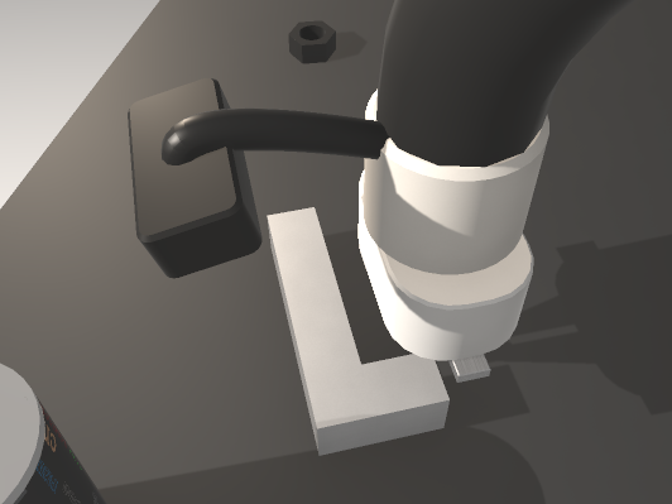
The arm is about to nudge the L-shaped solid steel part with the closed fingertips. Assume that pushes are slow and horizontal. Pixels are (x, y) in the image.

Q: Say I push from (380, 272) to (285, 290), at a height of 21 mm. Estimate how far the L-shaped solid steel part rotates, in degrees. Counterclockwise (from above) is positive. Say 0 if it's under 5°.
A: 25
